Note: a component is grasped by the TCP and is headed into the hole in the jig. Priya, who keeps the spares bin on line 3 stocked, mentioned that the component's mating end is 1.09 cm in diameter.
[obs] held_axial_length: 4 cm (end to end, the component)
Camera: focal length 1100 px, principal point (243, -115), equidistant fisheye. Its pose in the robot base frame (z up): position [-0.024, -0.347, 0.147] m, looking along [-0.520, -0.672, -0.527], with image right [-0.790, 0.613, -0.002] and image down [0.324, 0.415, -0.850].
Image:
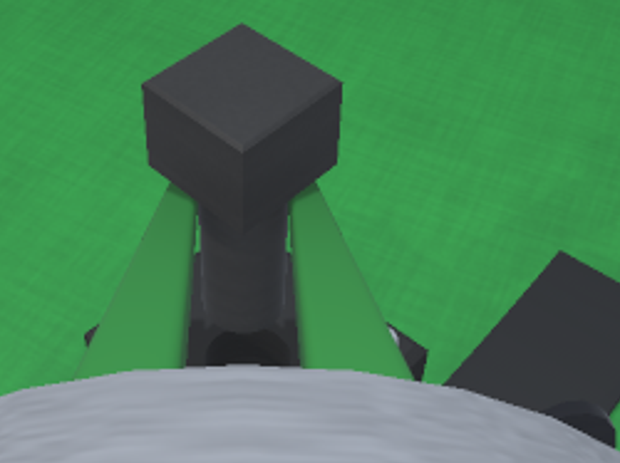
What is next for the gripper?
Shift the component 0.6 mm right and 1.2 mm towards the camera. Then slide it straight in.
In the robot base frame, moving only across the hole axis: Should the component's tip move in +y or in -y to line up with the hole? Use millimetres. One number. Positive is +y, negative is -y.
+1.3
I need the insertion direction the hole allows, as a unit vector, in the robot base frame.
[0.00, 0.00, -1.00]
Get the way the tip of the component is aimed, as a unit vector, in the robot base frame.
[0.01, 0.02, -1.00]
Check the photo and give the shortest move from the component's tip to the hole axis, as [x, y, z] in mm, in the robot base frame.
[0.3, 1.3, 0.0]
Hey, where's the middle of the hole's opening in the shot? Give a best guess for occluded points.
(248, 360)
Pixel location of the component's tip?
(243, 304)
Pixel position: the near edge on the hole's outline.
(248, 397)
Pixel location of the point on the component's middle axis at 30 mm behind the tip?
(242, 144)
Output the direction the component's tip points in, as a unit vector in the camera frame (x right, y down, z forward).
[0.00, 0.86, 0.50]
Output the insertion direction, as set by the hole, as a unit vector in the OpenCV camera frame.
[0.00, 0.85, 0.53]
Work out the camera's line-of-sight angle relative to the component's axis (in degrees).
38°
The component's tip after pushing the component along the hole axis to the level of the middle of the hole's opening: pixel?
(243, 353)
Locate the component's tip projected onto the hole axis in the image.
(248, 311)
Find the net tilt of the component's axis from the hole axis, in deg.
2°
